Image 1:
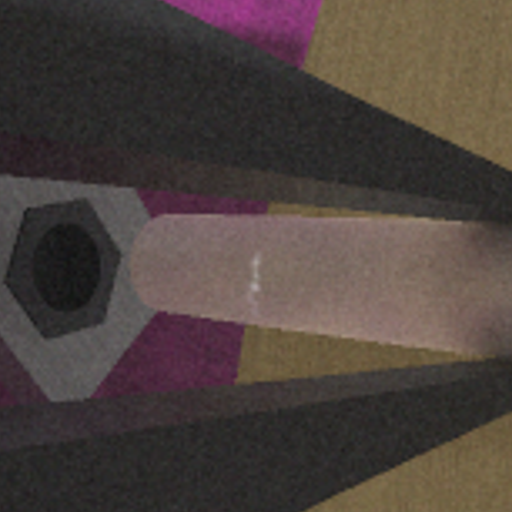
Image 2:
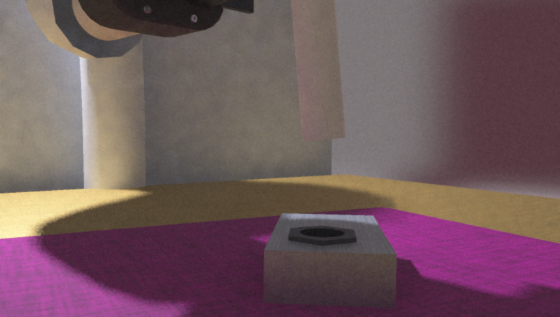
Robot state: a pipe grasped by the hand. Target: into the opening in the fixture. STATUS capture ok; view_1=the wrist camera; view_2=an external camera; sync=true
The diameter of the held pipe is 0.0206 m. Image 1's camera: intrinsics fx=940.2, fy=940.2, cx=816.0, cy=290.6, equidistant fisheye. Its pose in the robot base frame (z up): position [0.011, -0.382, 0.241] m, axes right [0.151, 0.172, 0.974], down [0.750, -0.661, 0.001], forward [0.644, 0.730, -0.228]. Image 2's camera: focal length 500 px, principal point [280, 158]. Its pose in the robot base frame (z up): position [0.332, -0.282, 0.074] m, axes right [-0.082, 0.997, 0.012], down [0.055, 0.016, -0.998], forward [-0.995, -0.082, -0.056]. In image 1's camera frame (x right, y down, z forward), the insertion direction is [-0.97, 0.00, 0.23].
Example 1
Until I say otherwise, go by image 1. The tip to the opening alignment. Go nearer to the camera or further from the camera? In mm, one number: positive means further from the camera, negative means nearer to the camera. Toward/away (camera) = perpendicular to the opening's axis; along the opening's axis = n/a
0
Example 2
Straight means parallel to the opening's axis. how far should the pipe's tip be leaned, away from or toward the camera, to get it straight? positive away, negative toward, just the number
-5°
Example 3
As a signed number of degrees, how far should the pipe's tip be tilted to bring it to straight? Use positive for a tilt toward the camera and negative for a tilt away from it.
+5°
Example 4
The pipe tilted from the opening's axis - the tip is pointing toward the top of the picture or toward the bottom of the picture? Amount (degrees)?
Up, 3 degrees
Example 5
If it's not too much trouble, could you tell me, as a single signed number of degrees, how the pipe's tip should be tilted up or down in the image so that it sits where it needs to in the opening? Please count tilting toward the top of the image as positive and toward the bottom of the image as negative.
-3°
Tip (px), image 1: [168, 262]
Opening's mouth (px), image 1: [67, 267]
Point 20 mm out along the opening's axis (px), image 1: [108, 266]
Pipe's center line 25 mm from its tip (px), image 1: [233, 268]
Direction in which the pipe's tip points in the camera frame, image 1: [-0.95, -0.06, 0.30]
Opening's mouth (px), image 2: [322, 232]
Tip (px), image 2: [324, 139]
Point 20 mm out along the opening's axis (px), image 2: [322, 191]
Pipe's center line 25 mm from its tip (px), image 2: [319, 86]
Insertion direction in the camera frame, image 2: [-0.01, 1.00, 0.06]
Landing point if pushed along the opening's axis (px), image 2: [322, 232]
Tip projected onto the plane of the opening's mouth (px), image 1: [67, 266]
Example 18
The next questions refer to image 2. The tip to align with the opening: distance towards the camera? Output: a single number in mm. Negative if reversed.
0
